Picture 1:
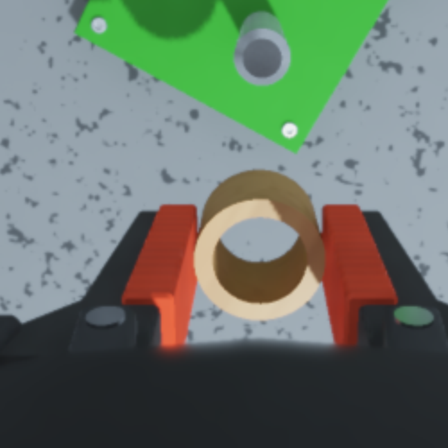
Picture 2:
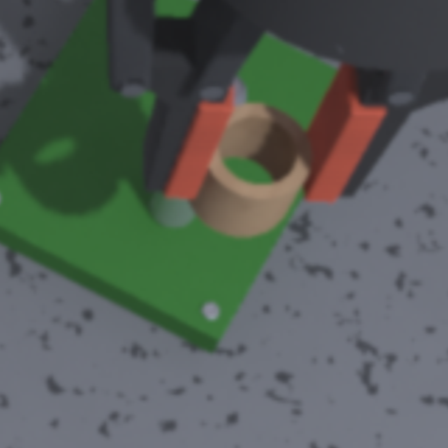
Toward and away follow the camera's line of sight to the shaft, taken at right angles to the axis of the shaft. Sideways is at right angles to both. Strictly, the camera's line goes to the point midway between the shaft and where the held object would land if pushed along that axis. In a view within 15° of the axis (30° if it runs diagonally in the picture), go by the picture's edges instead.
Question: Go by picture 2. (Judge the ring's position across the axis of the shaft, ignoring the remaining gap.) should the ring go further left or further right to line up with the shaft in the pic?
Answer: further left
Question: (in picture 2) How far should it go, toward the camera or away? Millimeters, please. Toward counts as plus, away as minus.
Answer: -28.8 mm
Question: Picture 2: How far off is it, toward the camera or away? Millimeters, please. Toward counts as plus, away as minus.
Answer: +28.8 mm
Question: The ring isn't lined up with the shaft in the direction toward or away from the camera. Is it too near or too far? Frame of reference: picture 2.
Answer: Too near
